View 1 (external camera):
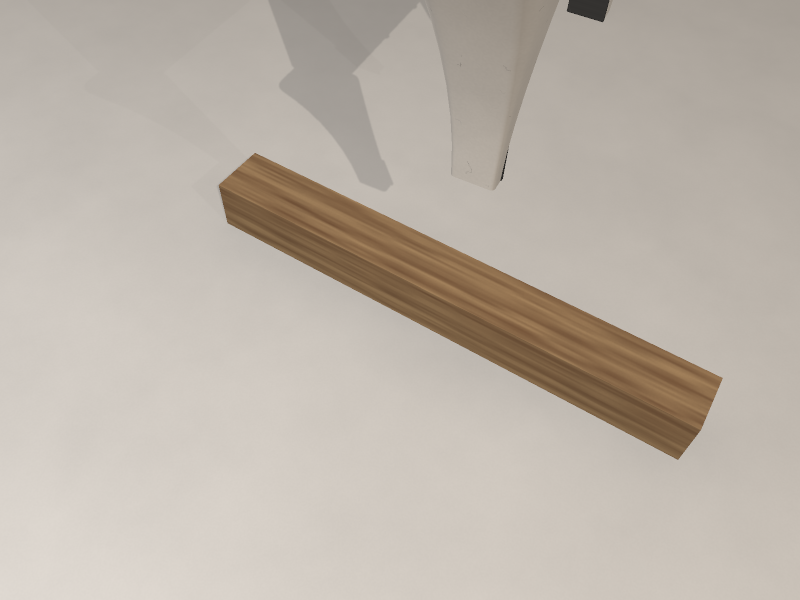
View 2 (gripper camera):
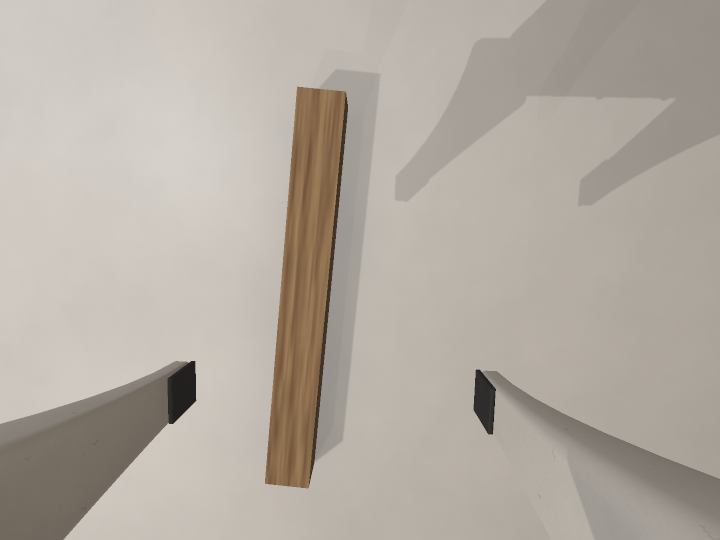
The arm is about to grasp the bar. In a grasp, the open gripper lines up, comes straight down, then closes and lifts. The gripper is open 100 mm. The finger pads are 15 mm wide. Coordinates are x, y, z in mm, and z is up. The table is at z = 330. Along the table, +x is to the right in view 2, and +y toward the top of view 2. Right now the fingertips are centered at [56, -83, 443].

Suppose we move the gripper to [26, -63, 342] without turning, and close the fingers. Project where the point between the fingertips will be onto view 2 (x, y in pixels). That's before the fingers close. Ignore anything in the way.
[300, 287]

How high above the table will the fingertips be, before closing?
12 mm

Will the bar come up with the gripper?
Yes.
